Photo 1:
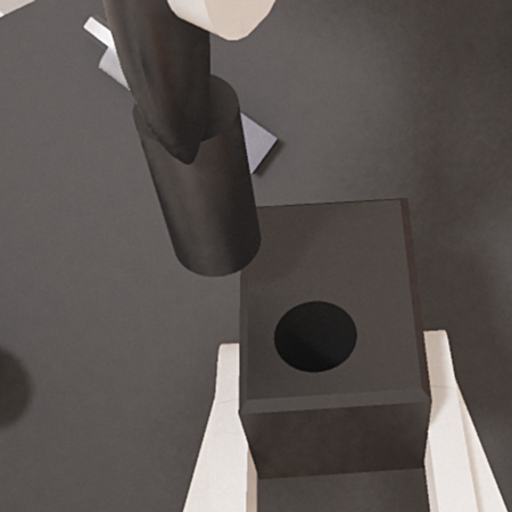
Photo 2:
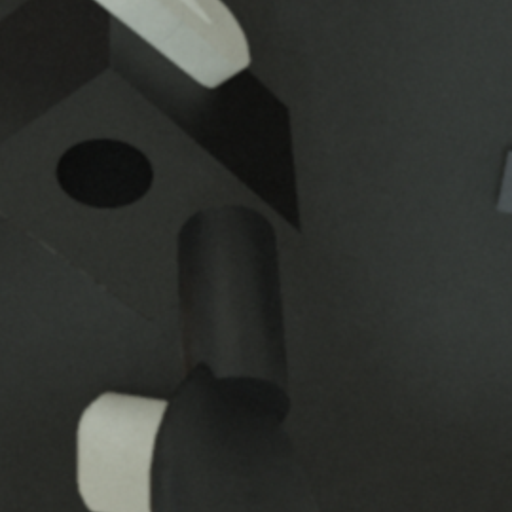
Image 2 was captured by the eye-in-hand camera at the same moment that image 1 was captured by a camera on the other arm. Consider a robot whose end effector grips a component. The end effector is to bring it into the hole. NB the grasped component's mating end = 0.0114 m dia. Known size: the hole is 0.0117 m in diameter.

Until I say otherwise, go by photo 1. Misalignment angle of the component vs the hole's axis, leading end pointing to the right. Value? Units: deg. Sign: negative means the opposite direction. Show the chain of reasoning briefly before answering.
Leading end at [218, 244]
30 mm back along its center line: [175, 63]
If it were straight, that would be at [171, 66]
The difference has a component of 4.6 px to the right
At about 9.92 px/mm, that's 4.6 / 9.92 = 0.5 mm
Its tail end leans asin(0.5 / 30) = 1° that way, so its leading end points to the left
So: -1

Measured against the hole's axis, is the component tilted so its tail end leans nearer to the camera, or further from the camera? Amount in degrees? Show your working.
If it were straight, the component would be seen about 38° from end-on
It's seen about 39° from end-on
Its tail end leans 39 - 38 = 1° further from the camera, so its leading end points nearer to the camera
So: Further, 1°

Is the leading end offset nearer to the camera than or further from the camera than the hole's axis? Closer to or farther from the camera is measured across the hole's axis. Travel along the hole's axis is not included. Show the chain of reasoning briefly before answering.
Photo 1: leading end at [218, 244], hole at [315, 335]
Photo 2: leading end at [226, 237], hole at [104, 174]
Let g be the gap along the axis, d the offset away from photo 1's camera, and s the offset to the right in photo 1
s ≈ -10.5 mm
In photo 1 it looks 13.6 mm out along the axis: 0.52 g + 0.85 d + 0.07 s = 13.6
In photo 2 it looks 14.0 mm across the axis (right is positive): 0.8 d - 0.61 s = 14.0
Solving: g = 12.0 mm, d = 9.5 mm
So: Further

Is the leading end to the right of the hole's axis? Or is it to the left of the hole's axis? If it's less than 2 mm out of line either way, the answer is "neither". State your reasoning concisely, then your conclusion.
Leading end at [218, 244], hole at [315, 335]
Gap along the axis ≈ 12.1 mm
Pushed straight in, it lands at [231, 294]
Its miss has a component of 74.7 px to the left
Scale that way ≈ 7.09 px/mm
Offset = 74.7 / 7.09 = 10.5 mm
So: Left
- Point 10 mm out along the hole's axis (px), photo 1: [310, 296]
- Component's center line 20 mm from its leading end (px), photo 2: [234, 377]
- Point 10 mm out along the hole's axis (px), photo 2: [104, 235]
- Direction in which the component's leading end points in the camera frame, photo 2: [-0.07, -0.83, 0.55]
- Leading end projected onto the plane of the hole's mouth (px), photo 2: [222, 163]

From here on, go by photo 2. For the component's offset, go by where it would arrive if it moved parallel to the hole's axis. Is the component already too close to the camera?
Yes

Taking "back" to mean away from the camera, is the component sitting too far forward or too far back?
too far forward
